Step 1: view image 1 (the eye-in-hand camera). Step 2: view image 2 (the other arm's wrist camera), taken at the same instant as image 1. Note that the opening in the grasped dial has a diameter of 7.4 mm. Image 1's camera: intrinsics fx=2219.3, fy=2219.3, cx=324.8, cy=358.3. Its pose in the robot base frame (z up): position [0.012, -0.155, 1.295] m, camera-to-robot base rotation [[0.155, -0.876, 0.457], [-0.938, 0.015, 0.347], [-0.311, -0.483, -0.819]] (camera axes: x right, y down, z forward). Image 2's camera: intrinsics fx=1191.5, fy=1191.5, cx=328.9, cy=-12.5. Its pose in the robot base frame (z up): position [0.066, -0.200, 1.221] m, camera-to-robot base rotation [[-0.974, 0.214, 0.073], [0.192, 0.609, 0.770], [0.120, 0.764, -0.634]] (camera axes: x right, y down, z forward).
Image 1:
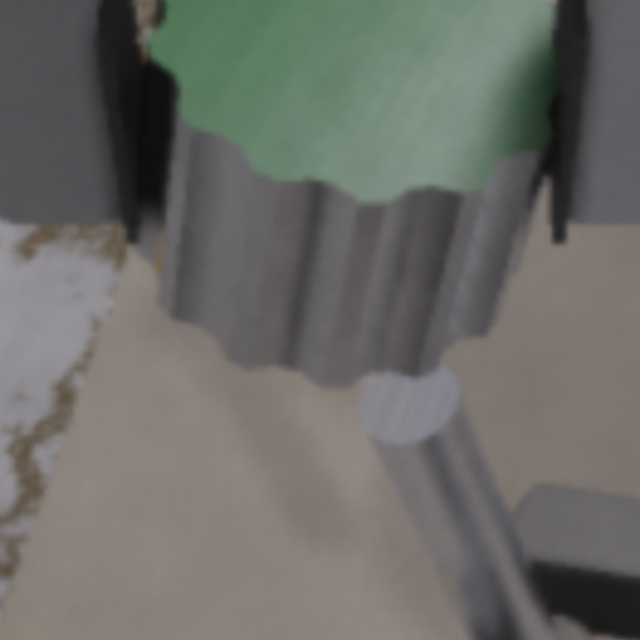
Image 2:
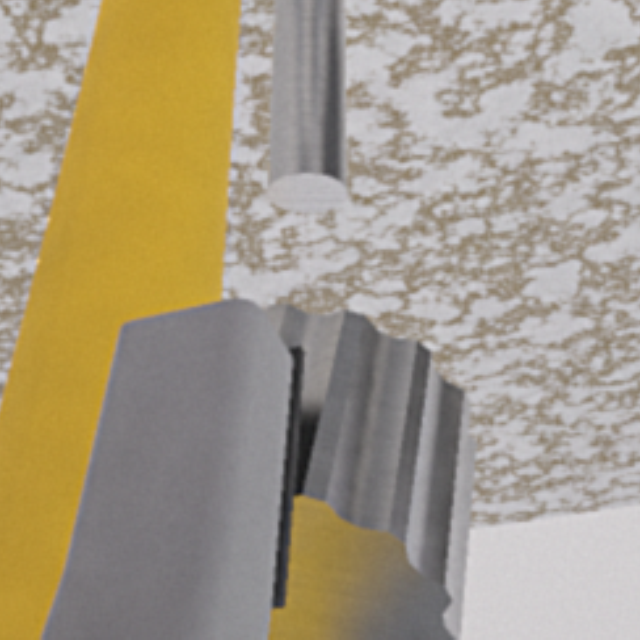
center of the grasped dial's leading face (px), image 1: [325, 234]
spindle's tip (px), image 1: [408, 400]
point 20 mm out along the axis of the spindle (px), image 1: [327, 215]
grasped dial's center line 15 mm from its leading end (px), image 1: [359, 56]
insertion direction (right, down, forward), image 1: [0.28, 0.58, 0.76]
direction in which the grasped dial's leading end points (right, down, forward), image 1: [-0.13, 0.62, 0.77]
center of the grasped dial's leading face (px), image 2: [322, 418]
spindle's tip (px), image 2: [307, 193]
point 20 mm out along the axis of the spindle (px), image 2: [304, 420]
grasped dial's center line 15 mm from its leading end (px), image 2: [282, 596]
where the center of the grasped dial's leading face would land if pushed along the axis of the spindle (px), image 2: [323, 191]
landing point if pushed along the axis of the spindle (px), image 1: [407, 418]
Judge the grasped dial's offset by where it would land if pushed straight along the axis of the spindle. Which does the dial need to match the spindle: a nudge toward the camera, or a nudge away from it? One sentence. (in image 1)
It needs a nudge away from the camera.
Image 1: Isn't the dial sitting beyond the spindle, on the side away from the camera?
No
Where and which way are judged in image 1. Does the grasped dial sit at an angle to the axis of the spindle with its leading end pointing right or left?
left
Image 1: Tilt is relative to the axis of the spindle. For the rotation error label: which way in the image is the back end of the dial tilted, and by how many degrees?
Right, 22.8°
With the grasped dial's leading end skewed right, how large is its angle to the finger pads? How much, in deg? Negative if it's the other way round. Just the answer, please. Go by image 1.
-8.3
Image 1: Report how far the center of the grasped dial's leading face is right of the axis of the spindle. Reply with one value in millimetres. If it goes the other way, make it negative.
-1
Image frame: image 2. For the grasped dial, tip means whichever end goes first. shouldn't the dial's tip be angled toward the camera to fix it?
yes
